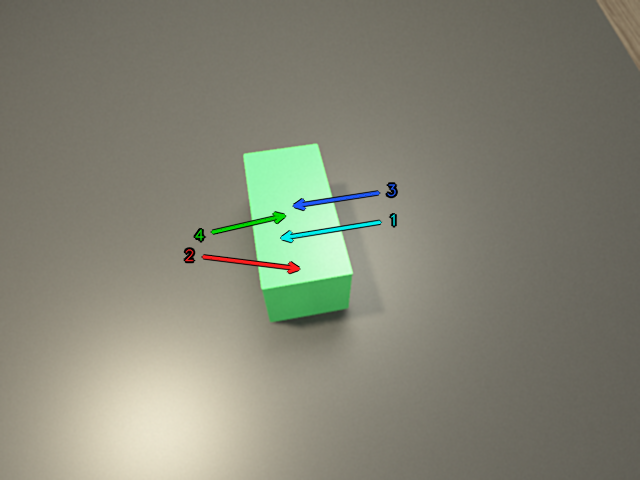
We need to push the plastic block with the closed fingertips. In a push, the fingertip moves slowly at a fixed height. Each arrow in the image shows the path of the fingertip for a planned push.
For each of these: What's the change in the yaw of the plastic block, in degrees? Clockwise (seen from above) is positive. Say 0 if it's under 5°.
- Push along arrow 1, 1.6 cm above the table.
0
